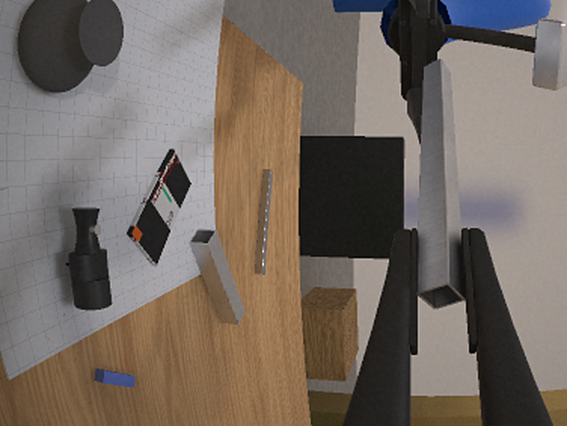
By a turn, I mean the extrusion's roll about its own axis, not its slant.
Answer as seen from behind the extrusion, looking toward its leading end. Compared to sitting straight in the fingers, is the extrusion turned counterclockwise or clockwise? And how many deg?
counterclockwise, 30 degrees

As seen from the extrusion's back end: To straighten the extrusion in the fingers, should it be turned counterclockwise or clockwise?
clockwise

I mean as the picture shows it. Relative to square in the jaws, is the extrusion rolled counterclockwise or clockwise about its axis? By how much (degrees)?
counterclockwise, 30 degrees

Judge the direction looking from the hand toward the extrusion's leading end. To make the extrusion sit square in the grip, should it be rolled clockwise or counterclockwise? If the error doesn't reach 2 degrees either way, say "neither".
clockwise
